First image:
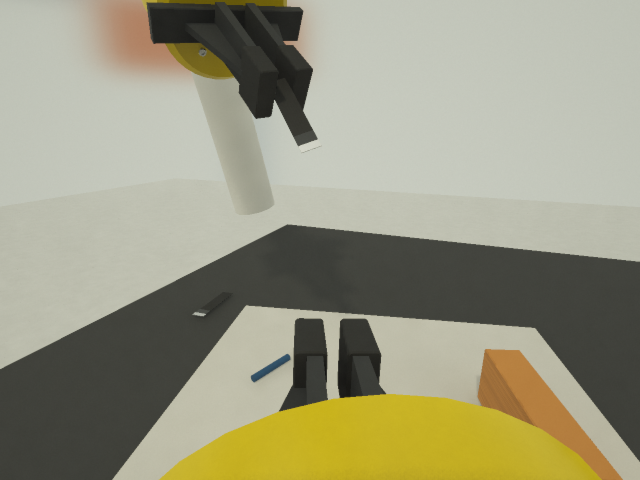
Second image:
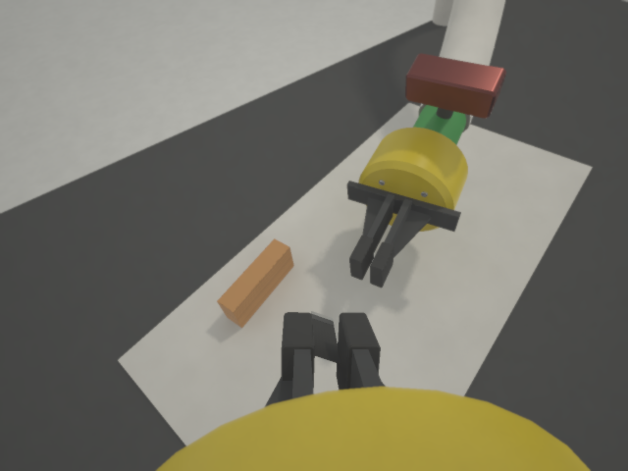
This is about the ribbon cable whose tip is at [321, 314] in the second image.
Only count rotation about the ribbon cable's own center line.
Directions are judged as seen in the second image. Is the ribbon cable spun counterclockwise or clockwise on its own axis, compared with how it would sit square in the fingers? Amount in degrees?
Clockwise, 18.0°
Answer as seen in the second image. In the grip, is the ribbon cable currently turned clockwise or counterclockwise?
Clockwise
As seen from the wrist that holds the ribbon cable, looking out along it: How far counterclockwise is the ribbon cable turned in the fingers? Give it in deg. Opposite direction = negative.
-18.0
